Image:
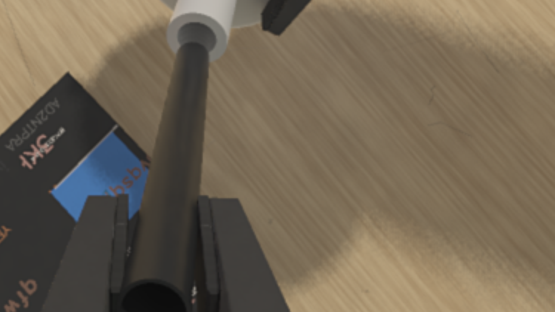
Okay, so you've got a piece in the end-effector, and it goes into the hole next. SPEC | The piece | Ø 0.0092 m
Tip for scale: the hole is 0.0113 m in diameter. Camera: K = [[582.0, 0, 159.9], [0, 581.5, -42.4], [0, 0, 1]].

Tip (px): (192, 58)
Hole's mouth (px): (196, 38)
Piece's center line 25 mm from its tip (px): (186, 95)
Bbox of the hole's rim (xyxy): [177, 22, 216, 54]
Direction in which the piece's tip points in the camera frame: [0.11, -0.18, 0.98]
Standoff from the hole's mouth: 7 mm
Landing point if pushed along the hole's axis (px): (196, 43)
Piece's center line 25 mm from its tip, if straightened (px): (174, 122)
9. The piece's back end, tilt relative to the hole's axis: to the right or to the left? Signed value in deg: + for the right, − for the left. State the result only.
2
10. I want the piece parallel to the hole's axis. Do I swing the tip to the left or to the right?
Right
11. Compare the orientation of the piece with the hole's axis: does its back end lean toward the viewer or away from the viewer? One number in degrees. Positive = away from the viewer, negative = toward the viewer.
-19
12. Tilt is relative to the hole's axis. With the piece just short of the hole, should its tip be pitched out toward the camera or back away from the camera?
Out toward the camera
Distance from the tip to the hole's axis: 2 mm
